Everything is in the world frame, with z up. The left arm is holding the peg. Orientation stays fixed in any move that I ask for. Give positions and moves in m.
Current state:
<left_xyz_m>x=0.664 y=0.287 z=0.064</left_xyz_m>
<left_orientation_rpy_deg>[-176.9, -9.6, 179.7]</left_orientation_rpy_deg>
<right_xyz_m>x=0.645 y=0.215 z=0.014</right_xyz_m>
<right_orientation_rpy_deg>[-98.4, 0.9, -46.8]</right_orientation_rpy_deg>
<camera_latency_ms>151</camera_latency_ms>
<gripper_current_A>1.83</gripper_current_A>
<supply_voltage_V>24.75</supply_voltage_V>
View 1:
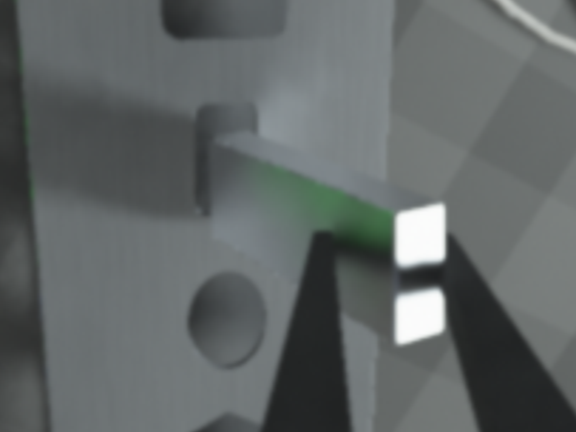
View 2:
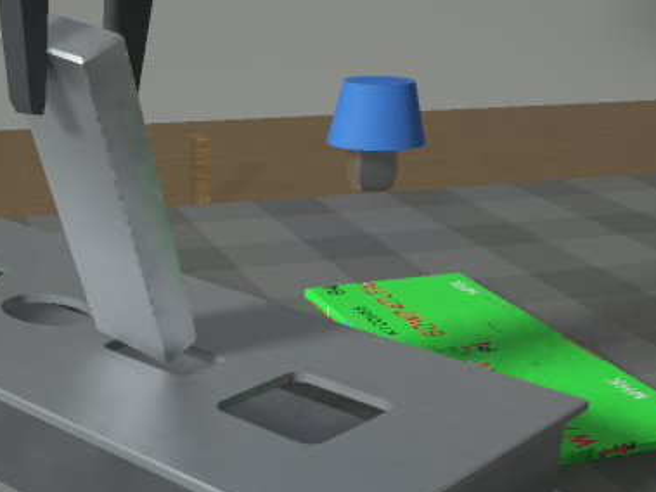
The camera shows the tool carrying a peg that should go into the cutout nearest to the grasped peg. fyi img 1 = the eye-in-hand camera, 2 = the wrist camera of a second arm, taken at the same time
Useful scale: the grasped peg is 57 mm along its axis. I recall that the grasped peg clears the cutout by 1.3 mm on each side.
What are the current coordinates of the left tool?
x=0.664 y=0.287 z=0.064
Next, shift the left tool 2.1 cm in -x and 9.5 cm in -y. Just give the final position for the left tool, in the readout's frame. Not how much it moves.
x=0.643 y=0.192 z=0.064
